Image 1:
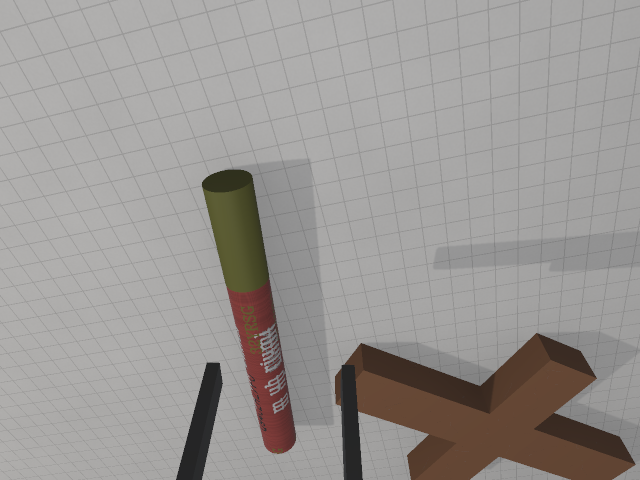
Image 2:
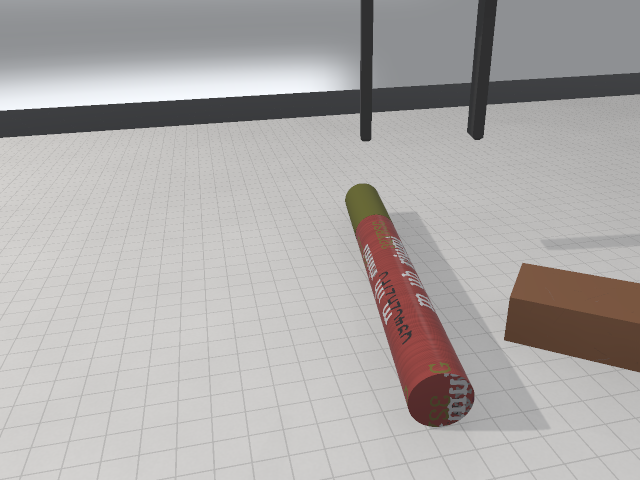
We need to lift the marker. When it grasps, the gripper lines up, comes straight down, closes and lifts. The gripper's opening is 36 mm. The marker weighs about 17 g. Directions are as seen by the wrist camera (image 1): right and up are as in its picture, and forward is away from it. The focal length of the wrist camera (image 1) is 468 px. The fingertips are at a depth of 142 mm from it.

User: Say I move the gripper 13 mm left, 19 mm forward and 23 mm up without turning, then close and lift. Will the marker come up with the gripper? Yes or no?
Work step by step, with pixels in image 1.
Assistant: Open fingertips: (195, 288) and (300, 290)
Their height above the table: 19 mm
Way in: clear.
Between the pads: nothing. They close 3 mm short of it.
Answer: No

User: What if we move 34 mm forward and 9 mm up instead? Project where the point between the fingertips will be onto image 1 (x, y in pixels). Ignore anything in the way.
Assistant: (288, 322)

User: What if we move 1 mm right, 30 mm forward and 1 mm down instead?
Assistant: (289, 350)

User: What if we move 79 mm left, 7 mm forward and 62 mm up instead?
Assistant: (34, 169)

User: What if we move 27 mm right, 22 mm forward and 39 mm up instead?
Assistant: (362, 243)

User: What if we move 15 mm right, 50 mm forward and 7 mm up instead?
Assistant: (328, 320)

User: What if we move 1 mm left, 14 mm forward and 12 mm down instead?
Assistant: (280, 394)

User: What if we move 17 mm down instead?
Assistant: (281, 426)

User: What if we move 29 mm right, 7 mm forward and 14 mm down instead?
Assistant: (375, 410)
